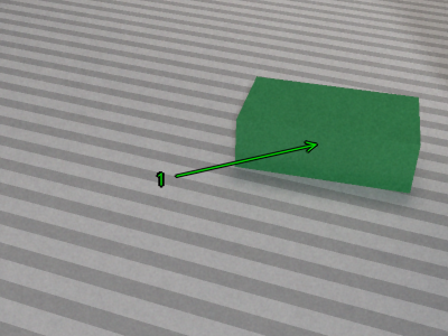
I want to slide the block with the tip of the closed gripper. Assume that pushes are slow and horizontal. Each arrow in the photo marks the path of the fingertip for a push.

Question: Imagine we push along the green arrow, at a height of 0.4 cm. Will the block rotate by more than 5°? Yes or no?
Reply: Yes
